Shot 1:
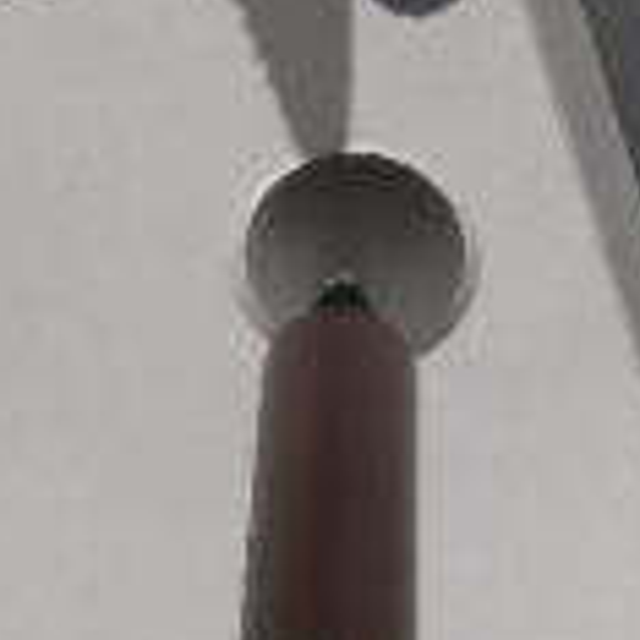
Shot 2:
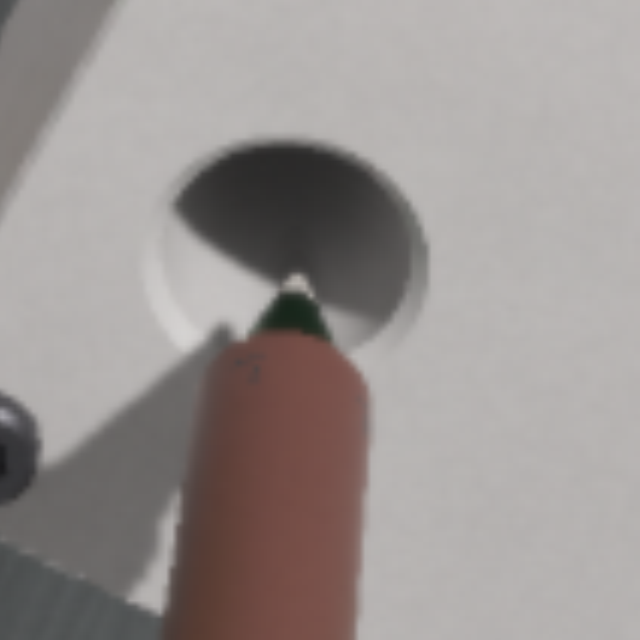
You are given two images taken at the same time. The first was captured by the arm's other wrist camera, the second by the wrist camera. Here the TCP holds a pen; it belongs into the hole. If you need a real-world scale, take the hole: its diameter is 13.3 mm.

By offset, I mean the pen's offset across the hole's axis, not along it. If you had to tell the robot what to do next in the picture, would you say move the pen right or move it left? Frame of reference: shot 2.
I'd say move it left.

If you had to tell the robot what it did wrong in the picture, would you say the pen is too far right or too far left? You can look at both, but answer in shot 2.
I'd say it's too far right.

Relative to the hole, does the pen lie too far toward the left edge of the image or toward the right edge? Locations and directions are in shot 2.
It lies too far toward the right edge.
